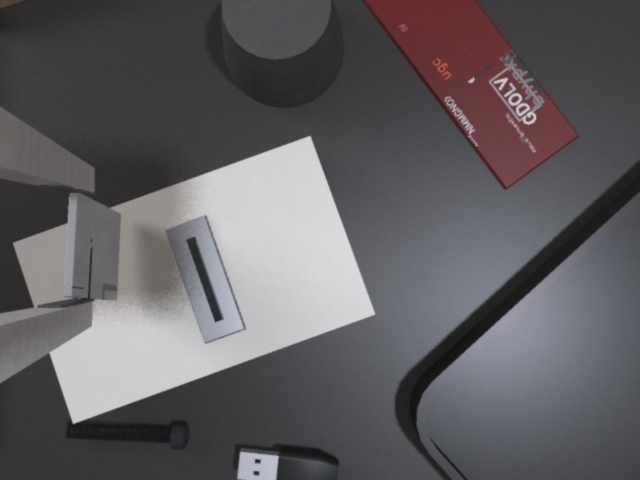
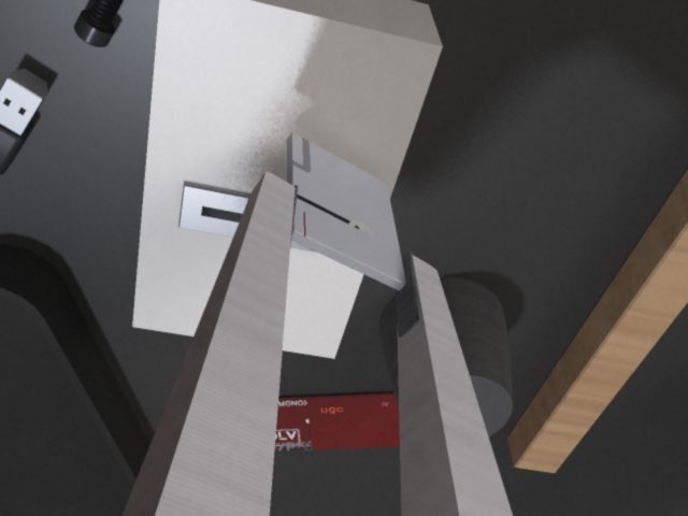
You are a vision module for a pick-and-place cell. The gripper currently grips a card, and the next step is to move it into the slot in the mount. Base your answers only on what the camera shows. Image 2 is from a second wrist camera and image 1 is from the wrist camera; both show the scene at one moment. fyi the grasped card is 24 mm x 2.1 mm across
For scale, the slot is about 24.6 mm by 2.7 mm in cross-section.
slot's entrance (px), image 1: (205, 279)
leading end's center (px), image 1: (115, 256)
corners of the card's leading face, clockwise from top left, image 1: (113, 213), (121, 213), (117, 300), (109, 300)
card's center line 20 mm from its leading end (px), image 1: (89, 249)
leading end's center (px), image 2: (338, 161)
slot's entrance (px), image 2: (255, 221)
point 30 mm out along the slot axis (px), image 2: (243, 311)
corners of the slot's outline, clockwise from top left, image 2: (202, 205), (310, 226), (307, 235), (200, 215)
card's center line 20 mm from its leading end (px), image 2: (344, 220)
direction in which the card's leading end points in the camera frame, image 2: [-0.07, -0.65, 0.75]
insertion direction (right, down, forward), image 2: [-0.02, -0.62, 0.78]
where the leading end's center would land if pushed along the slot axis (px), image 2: (338, 155)
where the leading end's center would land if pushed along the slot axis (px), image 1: (118, 257)
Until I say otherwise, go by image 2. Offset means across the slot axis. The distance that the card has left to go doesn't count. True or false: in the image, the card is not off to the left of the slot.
True
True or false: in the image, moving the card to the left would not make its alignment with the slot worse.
True
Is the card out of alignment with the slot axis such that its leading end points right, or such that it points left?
left
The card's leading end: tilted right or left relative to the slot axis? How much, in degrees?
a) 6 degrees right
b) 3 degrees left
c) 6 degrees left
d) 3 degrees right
b
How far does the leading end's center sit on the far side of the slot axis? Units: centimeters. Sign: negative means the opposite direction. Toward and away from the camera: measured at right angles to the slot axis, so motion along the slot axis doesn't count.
-1.85
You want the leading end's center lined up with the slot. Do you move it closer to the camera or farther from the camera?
farther
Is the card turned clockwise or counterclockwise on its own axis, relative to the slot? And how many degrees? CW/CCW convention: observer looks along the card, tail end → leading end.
20 degrees clockwise
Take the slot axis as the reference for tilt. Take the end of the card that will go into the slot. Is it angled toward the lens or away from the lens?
Toward the lens
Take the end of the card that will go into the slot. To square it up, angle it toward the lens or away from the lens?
Away from the lens
